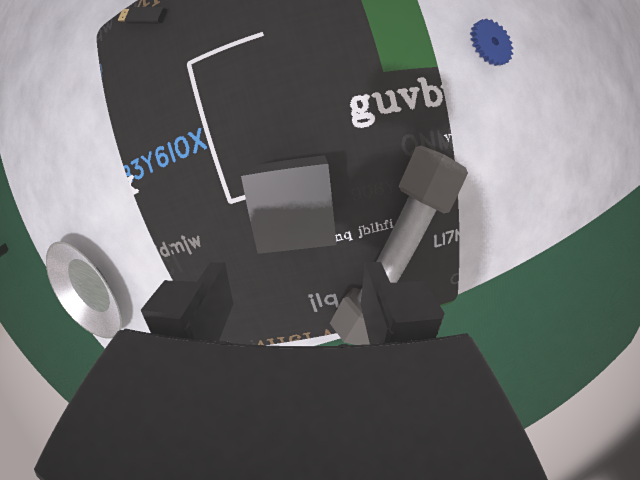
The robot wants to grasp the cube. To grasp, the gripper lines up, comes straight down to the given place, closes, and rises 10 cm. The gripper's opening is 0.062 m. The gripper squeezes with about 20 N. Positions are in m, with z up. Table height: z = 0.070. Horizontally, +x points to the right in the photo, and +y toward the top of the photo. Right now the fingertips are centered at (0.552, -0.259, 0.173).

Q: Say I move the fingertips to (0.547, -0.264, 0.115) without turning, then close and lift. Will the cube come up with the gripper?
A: Yes

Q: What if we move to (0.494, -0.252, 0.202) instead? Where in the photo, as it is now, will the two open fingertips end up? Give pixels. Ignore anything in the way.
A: (100, 297) and (216, 311)

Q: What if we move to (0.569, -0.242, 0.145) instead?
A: (272, 226) and (387, 226)

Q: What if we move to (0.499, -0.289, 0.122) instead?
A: (189, 276) and (270, 278)

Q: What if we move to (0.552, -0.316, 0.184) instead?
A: (245, 373) and (355, 375)
